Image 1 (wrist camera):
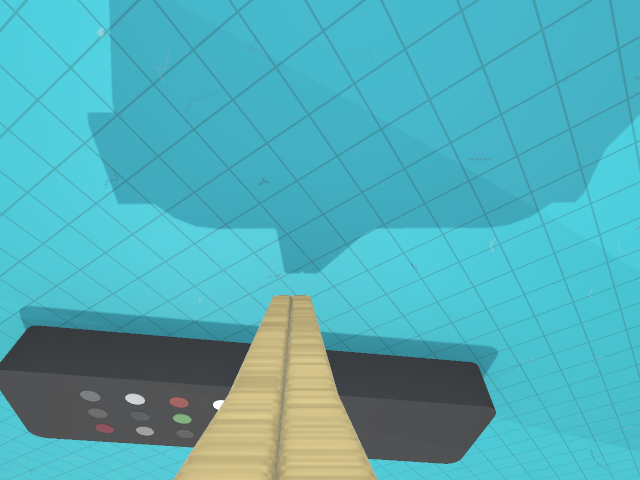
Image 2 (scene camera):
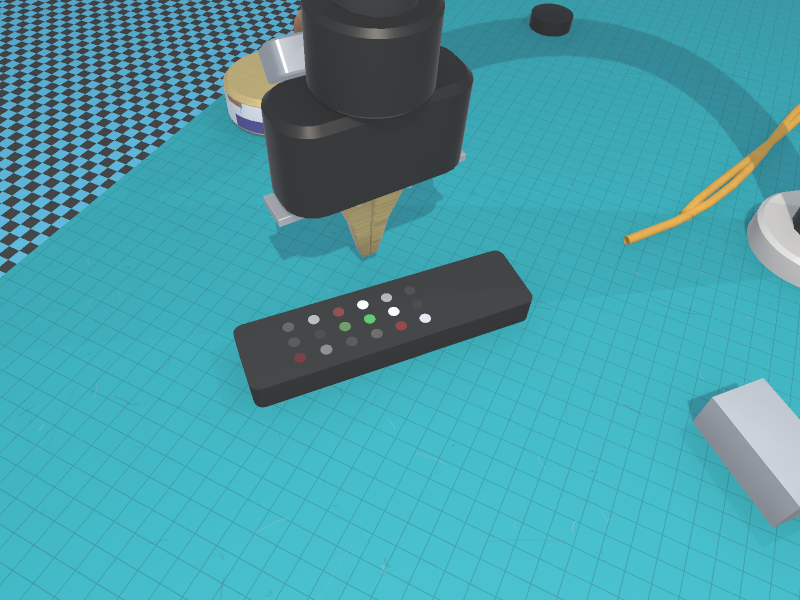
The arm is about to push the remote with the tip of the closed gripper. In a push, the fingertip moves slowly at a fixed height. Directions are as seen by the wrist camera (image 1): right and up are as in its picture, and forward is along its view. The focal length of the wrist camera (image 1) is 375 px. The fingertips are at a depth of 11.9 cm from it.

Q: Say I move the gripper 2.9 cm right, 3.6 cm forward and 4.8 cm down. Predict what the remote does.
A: It slides, and turns clockwise by about 15° (seen from above).
